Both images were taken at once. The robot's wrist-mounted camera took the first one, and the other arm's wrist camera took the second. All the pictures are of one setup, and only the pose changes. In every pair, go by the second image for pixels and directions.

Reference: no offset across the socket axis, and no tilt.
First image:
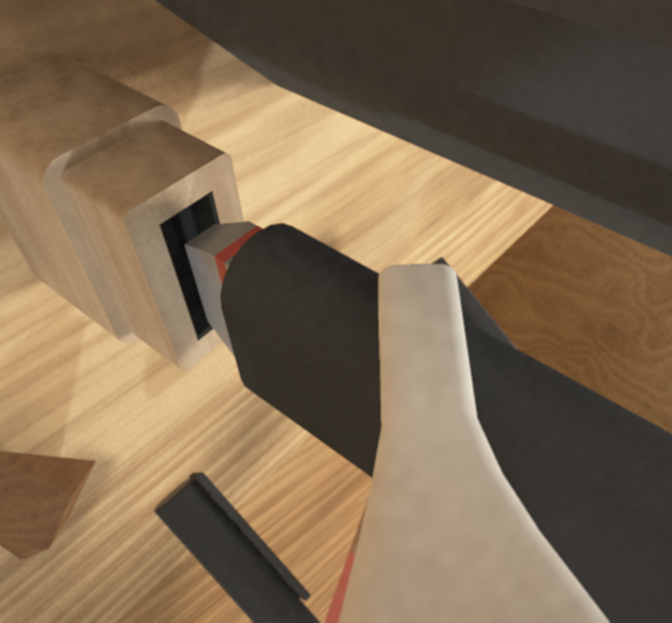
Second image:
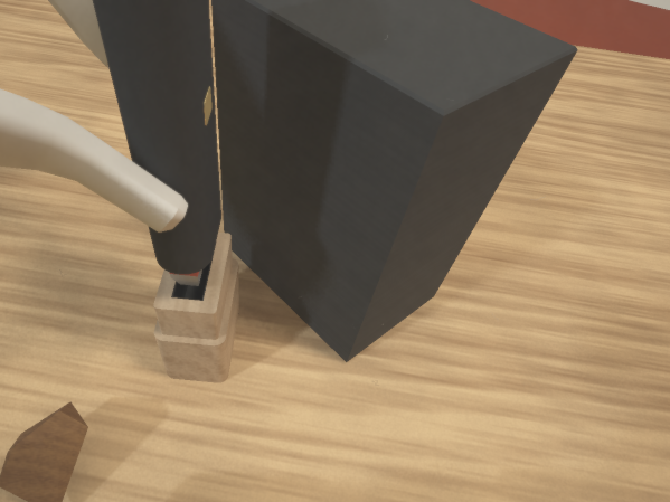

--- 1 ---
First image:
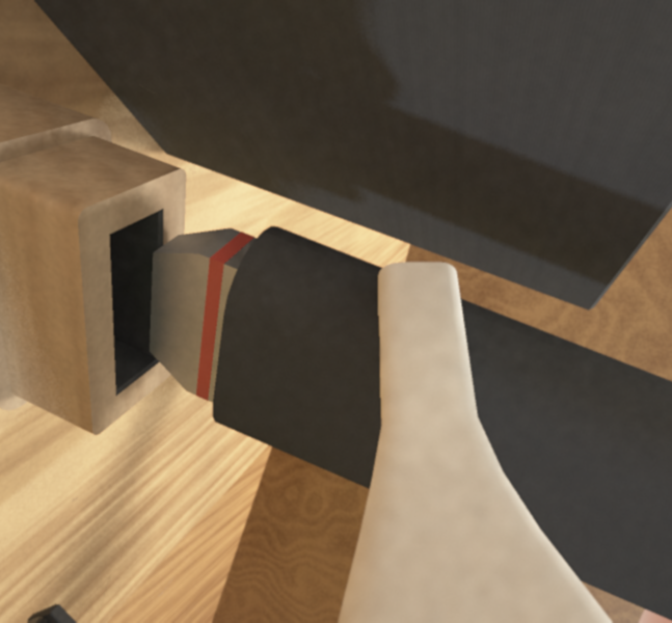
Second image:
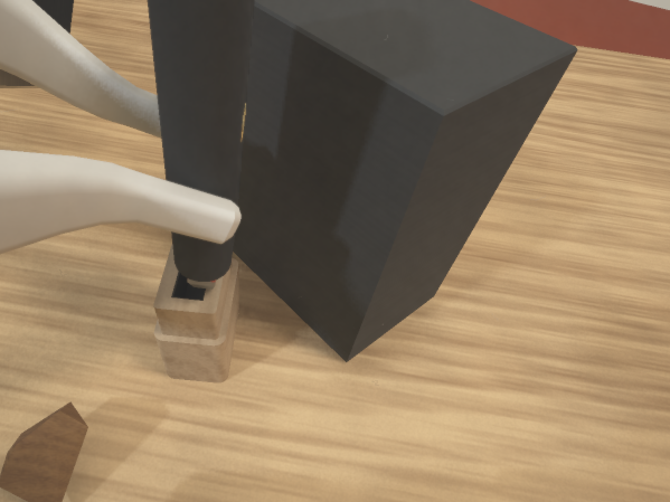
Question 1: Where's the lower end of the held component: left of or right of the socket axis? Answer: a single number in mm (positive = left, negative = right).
-3.3
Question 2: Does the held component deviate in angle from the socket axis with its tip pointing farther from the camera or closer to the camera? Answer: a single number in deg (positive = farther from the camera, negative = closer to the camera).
4.4
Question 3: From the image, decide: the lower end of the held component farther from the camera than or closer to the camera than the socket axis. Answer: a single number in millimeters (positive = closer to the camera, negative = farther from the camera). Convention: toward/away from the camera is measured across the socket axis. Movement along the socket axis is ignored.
0.7
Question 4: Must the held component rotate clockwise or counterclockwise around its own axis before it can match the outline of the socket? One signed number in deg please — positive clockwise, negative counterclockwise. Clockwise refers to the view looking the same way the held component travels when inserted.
2.0
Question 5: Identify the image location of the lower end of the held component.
(206, 266)
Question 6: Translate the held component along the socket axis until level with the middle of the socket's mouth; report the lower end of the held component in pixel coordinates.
(207, 268)

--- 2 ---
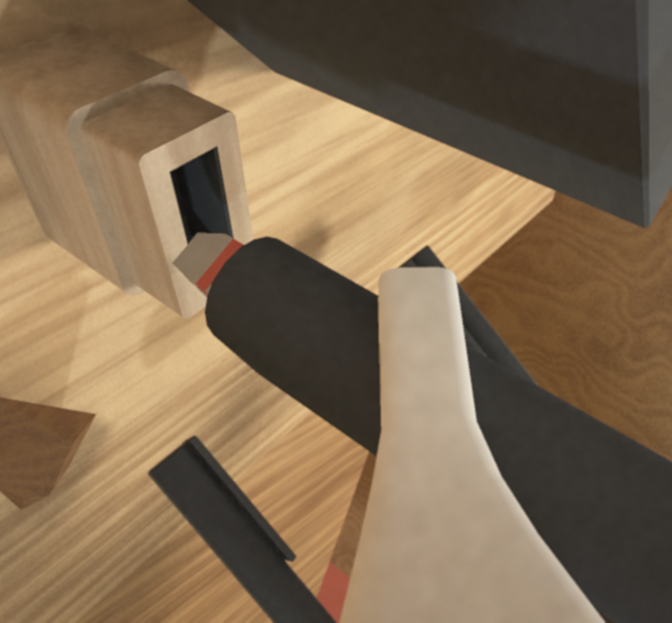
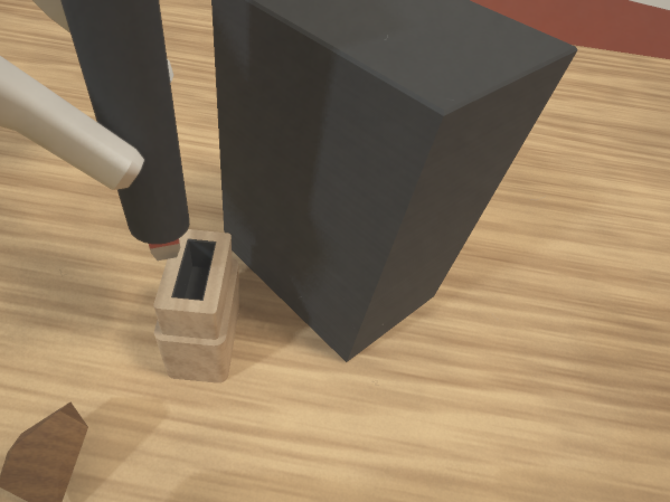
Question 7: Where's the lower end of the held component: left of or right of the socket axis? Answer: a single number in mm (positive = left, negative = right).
7.2
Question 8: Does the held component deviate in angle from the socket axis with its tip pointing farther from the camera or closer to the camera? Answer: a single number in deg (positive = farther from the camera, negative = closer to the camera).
0.0
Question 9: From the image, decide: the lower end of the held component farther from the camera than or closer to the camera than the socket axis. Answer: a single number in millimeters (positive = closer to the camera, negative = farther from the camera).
-2.9
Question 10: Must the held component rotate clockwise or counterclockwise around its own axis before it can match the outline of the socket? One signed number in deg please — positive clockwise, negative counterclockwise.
22.9
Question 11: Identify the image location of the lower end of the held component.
(162, 239)
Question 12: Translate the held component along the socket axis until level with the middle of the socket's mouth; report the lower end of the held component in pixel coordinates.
(167, 264)

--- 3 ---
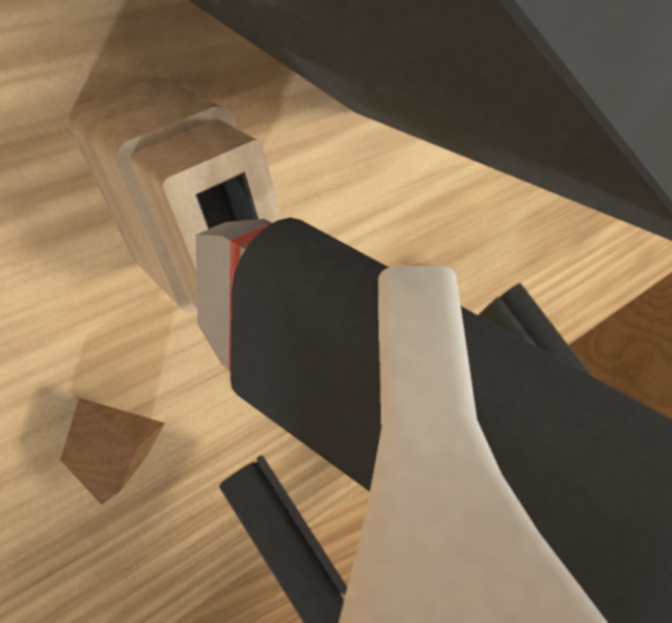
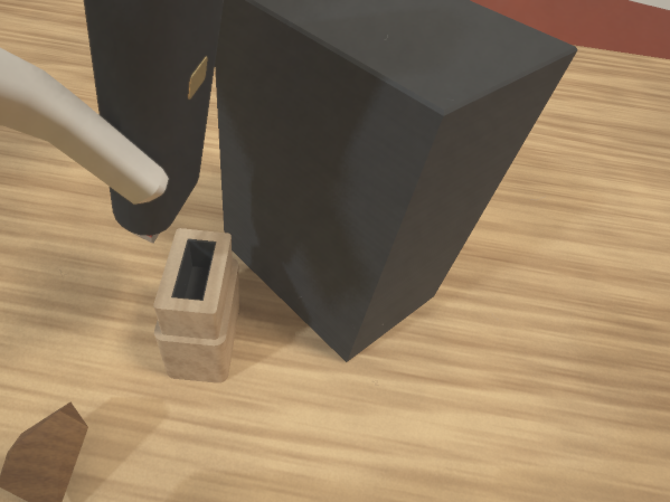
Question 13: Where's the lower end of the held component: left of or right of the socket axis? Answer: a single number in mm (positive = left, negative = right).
7.4
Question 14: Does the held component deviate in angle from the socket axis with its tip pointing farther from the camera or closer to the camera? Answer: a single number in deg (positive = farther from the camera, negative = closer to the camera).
14.0
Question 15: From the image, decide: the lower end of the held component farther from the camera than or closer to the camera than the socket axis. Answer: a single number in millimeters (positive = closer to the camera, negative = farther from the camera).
-8.2
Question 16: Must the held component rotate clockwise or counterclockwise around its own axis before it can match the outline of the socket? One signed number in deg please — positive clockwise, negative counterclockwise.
-14.1
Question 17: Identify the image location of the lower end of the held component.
(157, 218)
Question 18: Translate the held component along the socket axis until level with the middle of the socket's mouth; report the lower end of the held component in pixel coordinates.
(164, 250)

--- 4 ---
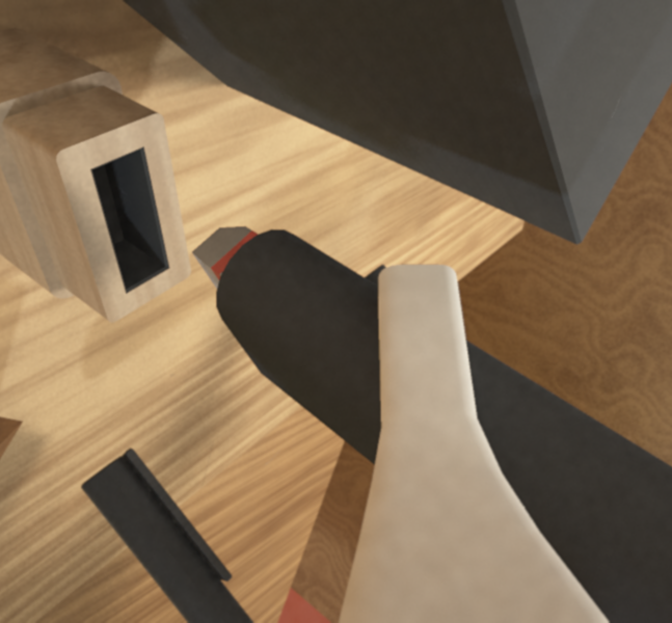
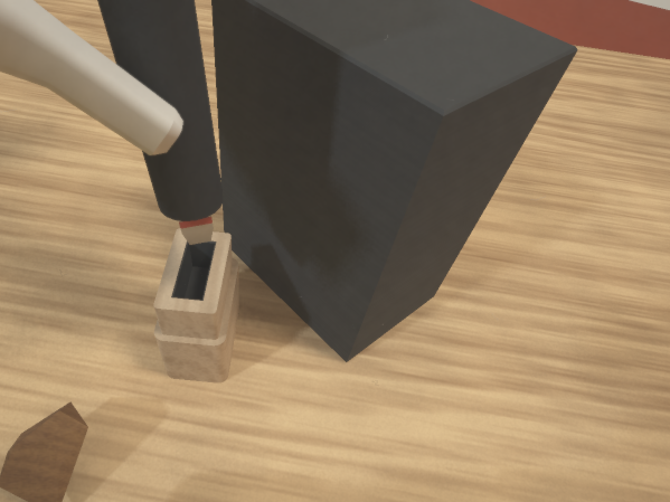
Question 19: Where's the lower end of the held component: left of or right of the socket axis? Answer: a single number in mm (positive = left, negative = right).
-1.8
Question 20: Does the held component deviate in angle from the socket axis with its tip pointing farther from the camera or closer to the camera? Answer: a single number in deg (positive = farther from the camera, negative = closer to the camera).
-3.7
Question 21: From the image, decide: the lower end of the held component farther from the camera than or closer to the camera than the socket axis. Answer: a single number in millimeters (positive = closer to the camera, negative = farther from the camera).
1.6
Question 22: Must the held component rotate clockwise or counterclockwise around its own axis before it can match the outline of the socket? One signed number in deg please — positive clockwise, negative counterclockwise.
18.9
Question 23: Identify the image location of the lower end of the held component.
(196, 223)
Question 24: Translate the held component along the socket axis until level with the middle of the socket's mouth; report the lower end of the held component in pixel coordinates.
(202, 271)
